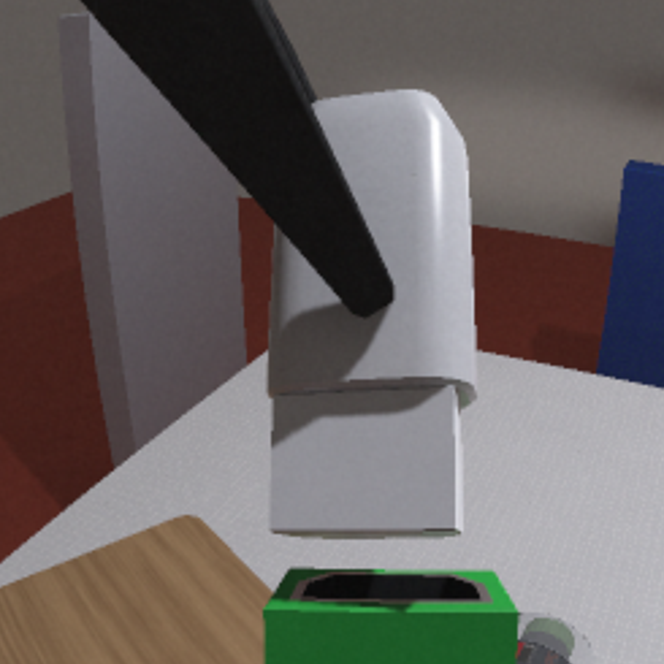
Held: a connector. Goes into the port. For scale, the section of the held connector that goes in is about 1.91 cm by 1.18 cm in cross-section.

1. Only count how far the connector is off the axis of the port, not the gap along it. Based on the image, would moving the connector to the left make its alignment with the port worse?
Yes
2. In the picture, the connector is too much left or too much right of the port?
Too much left
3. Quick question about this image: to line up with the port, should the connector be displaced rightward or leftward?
It should be displaced rightward.
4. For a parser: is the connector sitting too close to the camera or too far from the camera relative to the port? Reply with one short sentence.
It is too close to the camera.
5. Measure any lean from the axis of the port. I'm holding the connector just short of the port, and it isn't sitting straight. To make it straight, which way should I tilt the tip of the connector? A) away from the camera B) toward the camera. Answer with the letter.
A
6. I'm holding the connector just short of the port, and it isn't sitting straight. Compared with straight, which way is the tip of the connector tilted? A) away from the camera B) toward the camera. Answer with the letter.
B
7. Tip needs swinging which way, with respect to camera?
Away from the camera.
